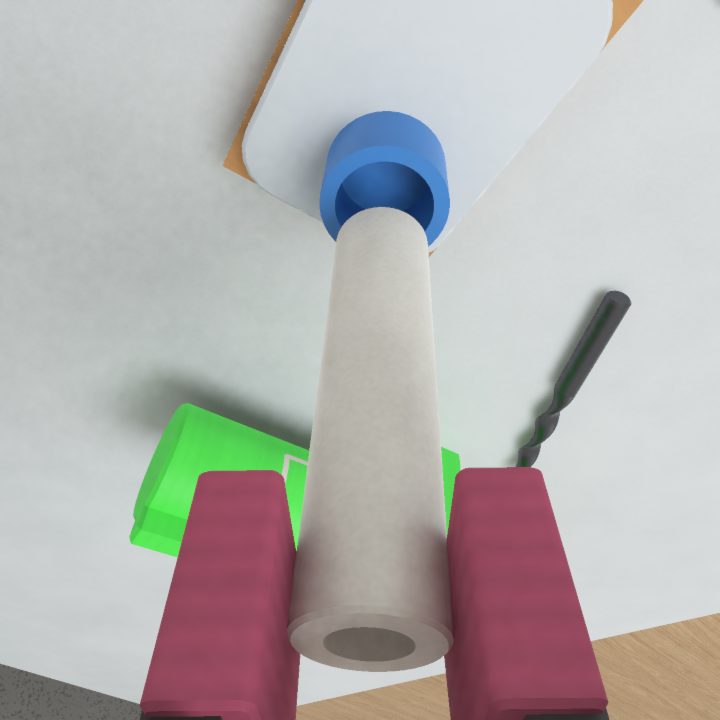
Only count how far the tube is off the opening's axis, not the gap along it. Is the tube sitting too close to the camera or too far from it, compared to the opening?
Too far
